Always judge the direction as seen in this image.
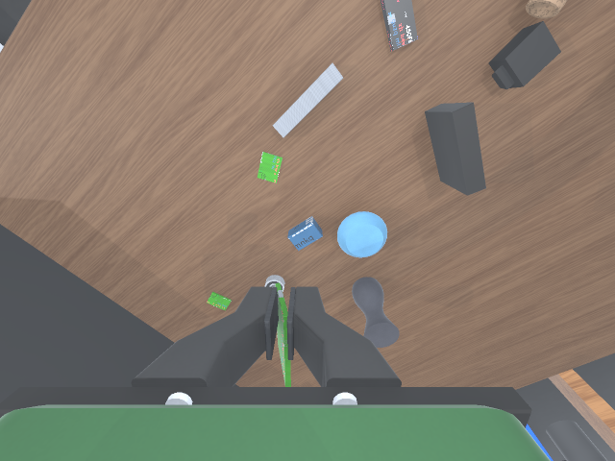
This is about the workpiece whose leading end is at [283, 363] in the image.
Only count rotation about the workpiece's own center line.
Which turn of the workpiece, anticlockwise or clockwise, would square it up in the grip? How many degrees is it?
Clockwise, 13.8°
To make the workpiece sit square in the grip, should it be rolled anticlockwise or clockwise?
Clockwise
